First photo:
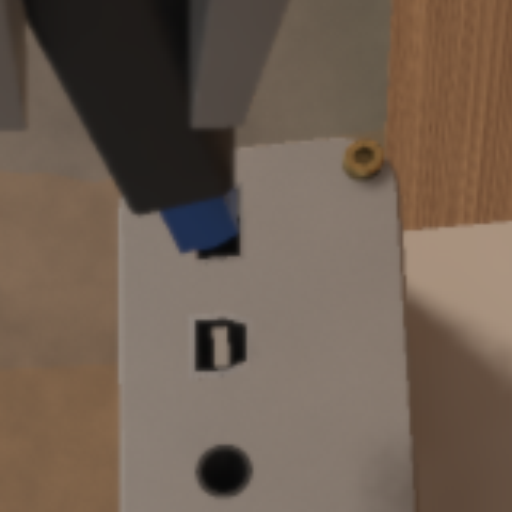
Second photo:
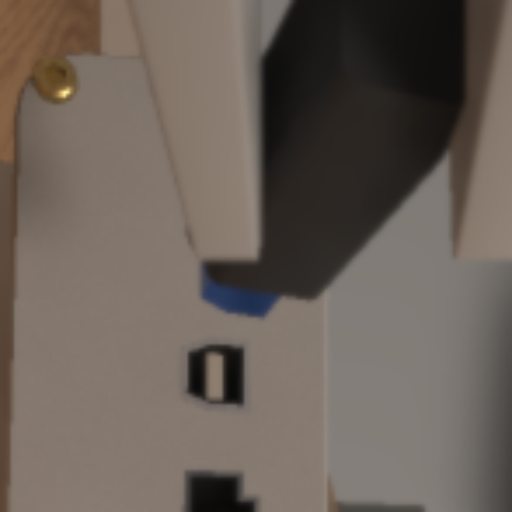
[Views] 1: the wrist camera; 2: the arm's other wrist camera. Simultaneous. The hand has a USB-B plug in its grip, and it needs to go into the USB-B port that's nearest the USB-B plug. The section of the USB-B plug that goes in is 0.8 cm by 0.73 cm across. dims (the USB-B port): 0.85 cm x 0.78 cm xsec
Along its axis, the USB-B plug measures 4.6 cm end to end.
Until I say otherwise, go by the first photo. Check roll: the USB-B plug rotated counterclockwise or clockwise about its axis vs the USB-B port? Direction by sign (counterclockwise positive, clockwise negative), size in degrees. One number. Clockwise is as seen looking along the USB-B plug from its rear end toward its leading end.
0

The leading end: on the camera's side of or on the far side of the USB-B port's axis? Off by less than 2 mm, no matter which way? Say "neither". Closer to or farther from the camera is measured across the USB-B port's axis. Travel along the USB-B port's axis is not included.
neither

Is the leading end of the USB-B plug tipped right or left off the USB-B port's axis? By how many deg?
11° right

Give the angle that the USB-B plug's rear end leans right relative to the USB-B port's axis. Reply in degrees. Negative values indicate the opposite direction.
-11

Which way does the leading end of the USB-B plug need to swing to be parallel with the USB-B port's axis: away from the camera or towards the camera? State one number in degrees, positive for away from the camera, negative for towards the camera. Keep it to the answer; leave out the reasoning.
+4

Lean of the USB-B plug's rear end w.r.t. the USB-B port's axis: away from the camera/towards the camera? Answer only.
Away
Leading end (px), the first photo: [209, 220]
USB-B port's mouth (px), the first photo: [220, 344]
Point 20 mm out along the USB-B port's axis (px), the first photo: [214, 277]
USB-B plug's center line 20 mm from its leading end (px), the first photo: [160, 110]
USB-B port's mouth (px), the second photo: [215, 374]
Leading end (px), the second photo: [232, 278]
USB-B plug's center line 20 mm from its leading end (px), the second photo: [290, 194]
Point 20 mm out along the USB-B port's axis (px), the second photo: [225, 310]
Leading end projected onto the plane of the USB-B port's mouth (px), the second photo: [215, 384]
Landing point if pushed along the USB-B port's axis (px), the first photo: [220, 335]
